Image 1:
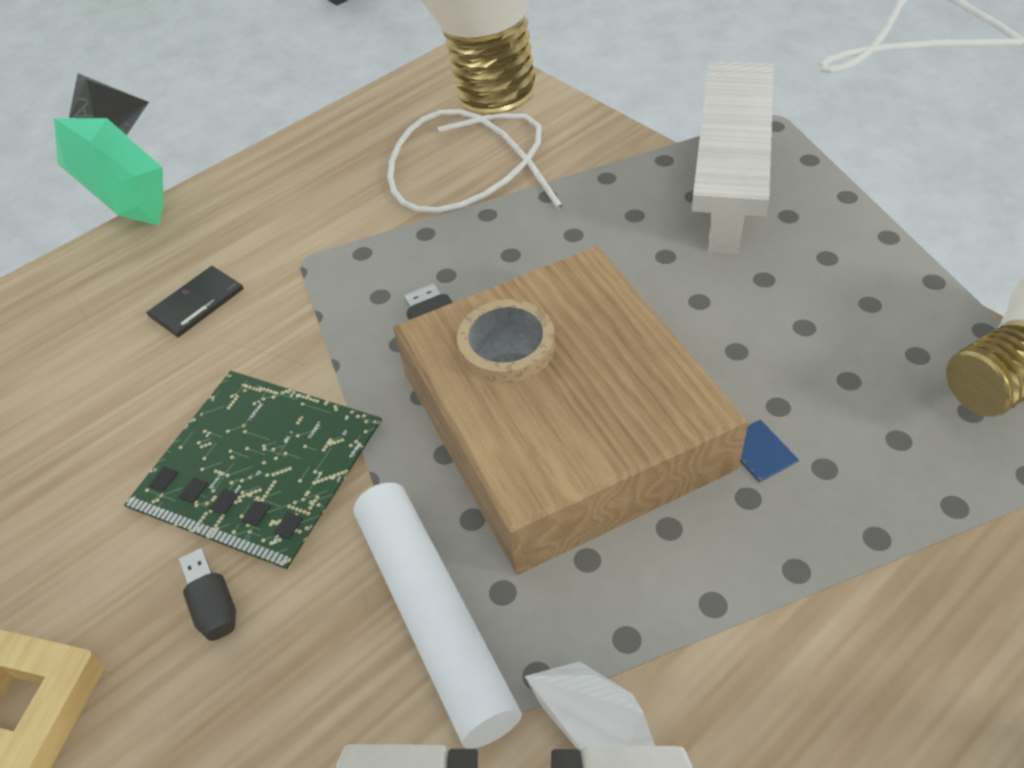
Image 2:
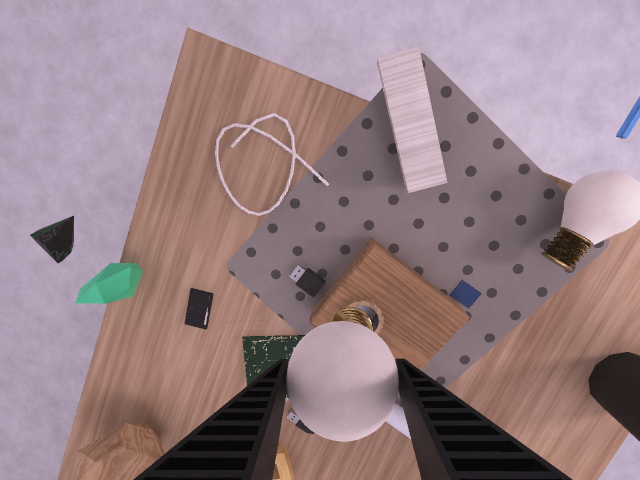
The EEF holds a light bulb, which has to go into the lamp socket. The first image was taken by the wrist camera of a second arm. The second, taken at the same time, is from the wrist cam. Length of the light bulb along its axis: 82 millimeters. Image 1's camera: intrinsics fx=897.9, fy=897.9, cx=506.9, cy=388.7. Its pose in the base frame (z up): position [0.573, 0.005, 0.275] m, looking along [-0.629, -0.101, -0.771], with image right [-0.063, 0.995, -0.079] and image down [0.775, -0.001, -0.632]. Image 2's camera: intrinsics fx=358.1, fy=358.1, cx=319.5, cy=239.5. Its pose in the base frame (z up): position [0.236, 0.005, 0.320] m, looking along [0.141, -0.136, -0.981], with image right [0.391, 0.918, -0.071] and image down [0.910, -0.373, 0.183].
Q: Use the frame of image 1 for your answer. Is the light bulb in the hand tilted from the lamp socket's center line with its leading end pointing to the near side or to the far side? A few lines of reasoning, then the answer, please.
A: Leading end at x=497, y=94
20 mm back along its center line: x=486, y=34
If it were straight, that would be at x=491, y=35
The difference has a component of 1.8 px to the far side
At about 1.73 px/mm, that's 1.8 / 1.73 = 1.0 mm
Its tail end leans asin(1.0 / 20) = 3° that way, so its leading end points to the near side
So: near side

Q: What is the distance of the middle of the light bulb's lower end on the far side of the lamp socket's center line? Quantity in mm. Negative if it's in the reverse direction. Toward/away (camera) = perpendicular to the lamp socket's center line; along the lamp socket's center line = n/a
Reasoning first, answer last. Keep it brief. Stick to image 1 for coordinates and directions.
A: Image 1: leading end at x=497, y=94, lamp socket at x=505, y=334
Image 2: leading end at x=351, y=326, lamp socket at x=362, y=320
Let g be the gap along the axis, d the offset away from image 1's camera, and s the offset to the right in image 1
s ≈ 6.1 mm
In image 1 it looks 75.6 mm out along the axis: 0.68 g + 0.73 d - 0.01 s = 75.6
In image 2 it looks 2.8 mm out along the axis: 0.4 g - 0.84 d - 0.37 s = 2.8
Solving: g = 77.9 mm, d = 31.1 mm
So: 31.1

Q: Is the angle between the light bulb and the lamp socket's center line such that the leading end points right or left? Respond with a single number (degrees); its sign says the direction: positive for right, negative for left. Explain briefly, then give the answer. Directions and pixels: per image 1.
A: Leading end at x=497, y=94
20 mm back along its center line: x=486, y=34
If it were straight, that would be at x=491, y=35
The difference has a component of 5.1 px left
At about 3.33 px/mm, that's 5.1 / 3.33 = 1.5 mm
Its tail end leans asin(1.5 / 20) = 4° that way, so its leading end points right
So: 4
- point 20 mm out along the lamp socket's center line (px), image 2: x=363, y=331
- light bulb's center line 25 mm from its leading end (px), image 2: x=348, y=345
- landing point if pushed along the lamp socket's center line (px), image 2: x=350, y=286
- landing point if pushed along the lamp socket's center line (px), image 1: x=515, y=274
